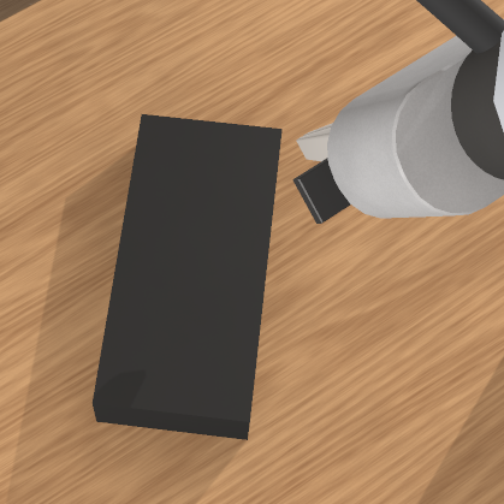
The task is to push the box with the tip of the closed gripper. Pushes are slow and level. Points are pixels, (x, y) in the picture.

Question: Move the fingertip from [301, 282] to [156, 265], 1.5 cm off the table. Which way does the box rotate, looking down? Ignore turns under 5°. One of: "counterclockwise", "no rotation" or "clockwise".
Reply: no rotation
